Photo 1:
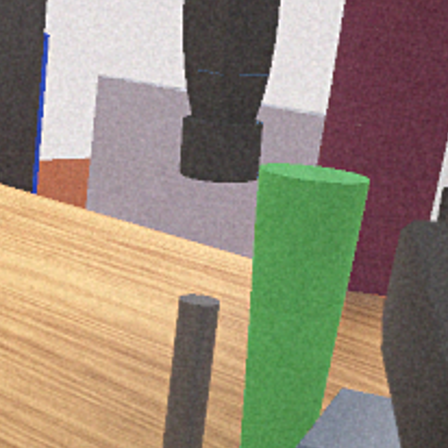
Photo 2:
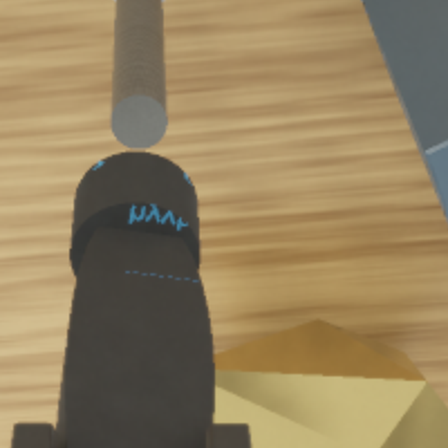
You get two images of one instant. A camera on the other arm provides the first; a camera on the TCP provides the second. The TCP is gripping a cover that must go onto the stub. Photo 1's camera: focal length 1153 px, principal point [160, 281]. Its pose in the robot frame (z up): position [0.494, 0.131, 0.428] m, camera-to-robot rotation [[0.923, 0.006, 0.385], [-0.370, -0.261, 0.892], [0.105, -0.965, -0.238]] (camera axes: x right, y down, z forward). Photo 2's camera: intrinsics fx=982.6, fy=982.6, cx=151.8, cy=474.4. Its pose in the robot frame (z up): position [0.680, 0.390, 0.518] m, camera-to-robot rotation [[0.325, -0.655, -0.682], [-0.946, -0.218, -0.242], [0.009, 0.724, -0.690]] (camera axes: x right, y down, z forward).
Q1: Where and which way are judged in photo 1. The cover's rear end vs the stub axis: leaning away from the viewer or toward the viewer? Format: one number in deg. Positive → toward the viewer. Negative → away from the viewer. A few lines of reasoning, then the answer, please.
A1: If it were straight, the cover would be seen about 82° from end-on
It's seen about 80° from end-on
Its rear end leans 82 - 80 = 2° toward the viewer, so its leading end points away from the viewer
Answer: 2
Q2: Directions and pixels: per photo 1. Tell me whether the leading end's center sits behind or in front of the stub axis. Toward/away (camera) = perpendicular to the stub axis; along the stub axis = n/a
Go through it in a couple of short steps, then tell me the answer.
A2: Photo 1: leading end at [218, 175], stub at [199, 299]
Photo 2: leading end at [136, 205], stub at [139, 122]
Let g be the gap along the axis, d the offset away from photo 1's camera, and s the offset to the right in photo 1
s ≈ 1.1 mm
In photo 1 it looks 28.5 mm out along the axis: 0.97 g + 0.25 d = 28.5
In photo 2 it looks 11.4 mm out along the axis: 0.45 g - 0.62 d - 0.64 s = 11.4
Solving: g = 29.0 mm, d = 1.5 mm
Answer: Behind
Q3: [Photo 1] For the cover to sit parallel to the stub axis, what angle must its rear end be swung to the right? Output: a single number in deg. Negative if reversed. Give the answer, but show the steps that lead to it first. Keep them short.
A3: Leading end at [218, 175]
30 mm back along its center line: [228, 41]
If it were straight, that would be at [234, 41]
The difference has a component of 6.5 px to the left
At about 4.53 px/mm, that's 6.5 / 4.53 = 1.4 mm
Its rear end leans asin(1.4 / 30) = 3° that way, so its leading end points to the right
Answer: 3
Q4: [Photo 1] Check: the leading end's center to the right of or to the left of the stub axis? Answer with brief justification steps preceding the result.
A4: Leading end at [218, 175], stub at [199, 299]
Gap along the axis ≈ 29.0 mm
Pushed straight on, it lands at [204, 298]
Its miss has a component of 4.6 px to the right
Scale that way ≈ 4.3 px/mm
Offset = 4.6 / 4.3 = 1.1 mm
Answer: Right
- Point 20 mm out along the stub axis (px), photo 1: [209, 215]
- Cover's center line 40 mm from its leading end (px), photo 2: [132, 400]
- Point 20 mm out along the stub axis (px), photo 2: [138, 184]
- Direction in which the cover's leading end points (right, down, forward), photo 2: [0.00, -0.76, 0.65]
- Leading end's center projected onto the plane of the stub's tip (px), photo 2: [136, 112]
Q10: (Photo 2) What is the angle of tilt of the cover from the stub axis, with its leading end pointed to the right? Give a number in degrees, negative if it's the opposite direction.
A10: 1
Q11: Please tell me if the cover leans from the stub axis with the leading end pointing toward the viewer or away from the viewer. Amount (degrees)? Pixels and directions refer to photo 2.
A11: Toward, 3°
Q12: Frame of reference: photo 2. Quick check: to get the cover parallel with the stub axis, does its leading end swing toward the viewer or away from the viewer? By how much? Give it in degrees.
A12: Away, 3°
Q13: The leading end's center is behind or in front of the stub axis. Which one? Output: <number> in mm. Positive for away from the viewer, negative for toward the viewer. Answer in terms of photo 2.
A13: -1.8
